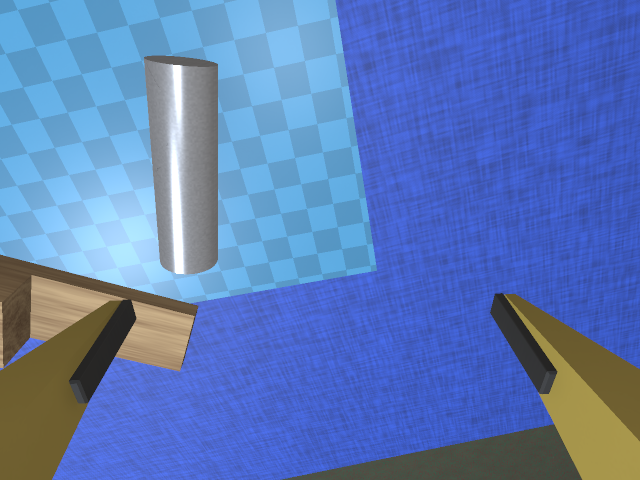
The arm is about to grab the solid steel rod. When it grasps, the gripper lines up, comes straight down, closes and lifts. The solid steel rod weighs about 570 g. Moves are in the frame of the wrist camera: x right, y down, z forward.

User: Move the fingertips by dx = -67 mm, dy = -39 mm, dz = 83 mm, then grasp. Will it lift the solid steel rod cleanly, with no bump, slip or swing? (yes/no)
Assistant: no
